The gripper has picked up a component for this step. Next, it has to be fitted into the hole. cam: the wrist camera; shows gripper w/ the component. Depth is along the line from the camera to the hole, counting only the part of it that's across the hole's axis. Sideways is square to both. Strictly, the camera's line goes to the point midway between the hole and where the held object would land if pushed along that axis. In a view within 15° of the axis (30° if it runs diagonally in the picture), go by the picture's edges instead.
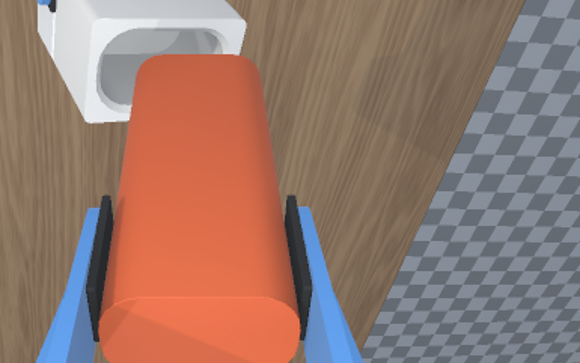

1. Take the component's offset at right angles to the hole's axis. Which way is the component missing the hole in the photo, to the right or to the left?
It's missing it to the right.

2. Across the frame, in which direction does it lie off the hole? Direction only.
right

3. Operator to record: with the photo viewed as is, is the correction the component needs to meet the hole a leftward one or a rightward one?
Leftward

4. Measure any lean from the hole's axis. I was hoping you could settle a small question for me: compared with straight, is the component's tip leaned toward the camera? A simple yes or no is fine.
No

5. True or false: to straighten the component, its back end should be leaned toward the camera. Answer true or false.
false

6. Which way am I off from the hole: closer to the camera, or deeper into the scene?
Deeper into the scene.

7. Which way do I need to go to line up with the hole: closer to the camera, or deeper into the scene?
Closer to the camera.

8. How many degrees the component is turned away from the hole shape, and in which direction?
11° counterclockwise

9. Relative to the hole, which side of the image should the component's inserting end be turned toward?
Left
